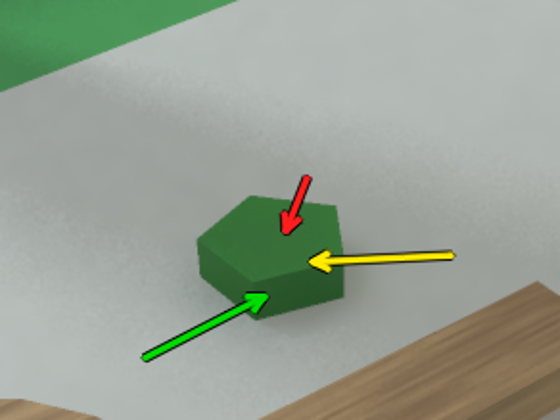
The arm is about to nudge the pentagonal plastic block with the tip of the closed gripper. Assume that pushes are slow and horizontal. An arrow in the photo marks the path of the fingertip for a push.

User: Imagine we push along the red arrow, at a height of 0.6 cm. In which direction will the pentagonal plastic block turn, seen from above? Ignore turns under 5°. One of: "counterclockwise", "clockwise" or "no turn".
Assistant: no turn
